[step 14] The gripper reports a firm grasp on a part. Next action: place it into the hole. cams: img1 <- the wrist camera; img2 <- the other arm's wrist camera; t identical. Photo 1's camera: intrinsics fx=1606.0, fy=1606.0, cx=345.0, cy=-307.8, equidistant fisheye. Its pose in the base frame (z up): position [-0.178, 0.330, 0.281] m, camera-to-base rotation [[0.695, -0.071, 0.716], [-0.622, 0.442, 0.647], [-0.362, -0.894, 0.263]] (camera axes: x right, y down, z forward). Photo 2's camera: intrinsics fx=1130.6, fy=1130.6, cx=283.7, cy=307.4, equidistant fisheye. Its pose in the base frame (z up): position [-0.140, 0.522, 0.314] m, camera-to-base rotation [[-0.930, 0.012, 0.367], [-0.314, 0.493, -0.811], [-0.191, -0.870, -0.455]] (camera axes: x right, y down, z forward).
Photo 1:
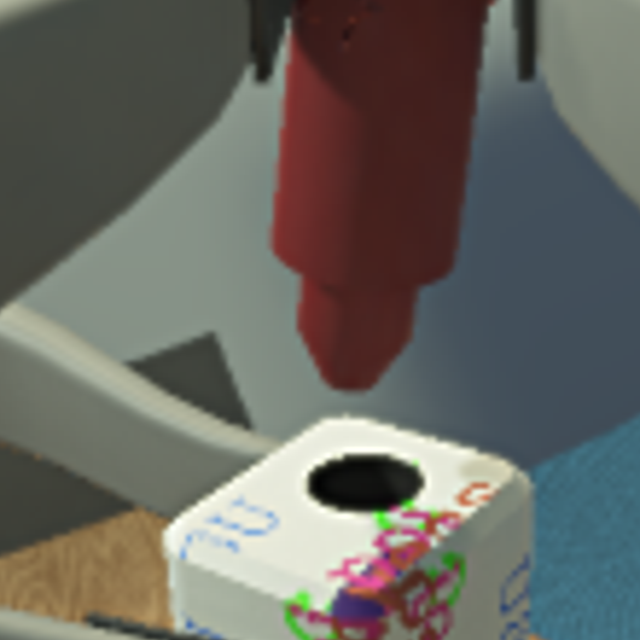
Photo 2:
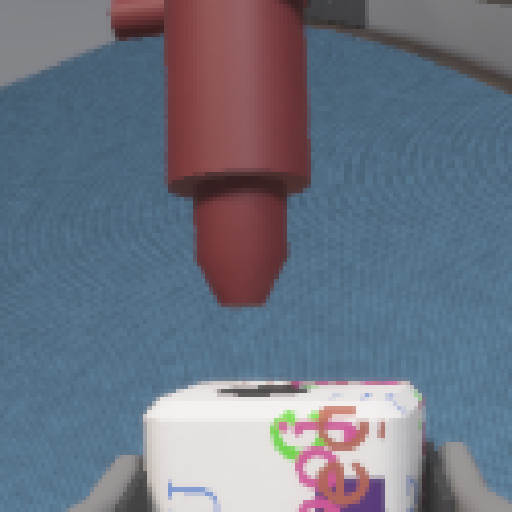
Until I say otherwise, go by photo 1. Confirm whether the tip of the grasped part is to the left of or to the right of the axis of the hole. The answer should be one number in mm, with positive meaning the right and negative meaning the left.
-1
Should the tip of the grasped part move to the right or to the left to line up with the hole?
right
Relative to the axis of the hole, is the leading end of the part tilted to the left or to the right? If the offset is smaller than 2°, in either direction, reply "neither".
left
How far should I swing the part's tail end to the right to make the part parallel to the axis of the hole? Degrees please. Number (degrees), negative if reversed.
-8
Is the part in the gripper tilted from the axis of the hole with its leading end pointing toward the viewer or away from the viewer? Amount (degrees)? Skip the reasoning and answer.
3° away
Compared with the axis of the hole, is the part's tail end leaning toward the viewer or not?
yes
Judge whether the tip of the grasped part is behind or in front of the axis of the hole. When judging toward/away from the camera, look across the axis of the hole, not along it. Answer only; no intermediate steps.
behind
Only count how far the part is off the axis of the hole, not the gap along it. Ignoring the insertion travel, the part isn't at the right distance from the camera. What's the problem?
It's too far from the camera.
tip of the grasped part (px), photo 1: (349, 378)
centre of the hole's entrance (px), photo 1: (364, 482)
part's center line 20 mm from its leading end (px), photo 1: (374, 156)
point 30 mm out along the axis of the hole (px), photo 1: (350, 144)
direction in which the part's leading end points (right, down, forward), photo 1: [-0.09, 0.99, 0.11]
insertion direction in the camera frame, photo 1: [0.04, 1.00, 0.06]
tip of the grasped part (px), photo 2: (242, 305)
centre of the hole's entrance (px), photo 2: (263, 390)
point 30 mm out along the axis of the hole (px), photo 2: (255, 93)
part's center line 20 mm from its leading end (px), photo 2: (237, 110)
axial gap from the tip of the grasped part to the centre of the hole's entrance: 9 mm
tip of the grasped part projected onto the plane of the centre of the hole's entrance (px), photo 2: (245, 393)
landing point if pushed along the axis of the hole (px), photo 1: (353, 468)
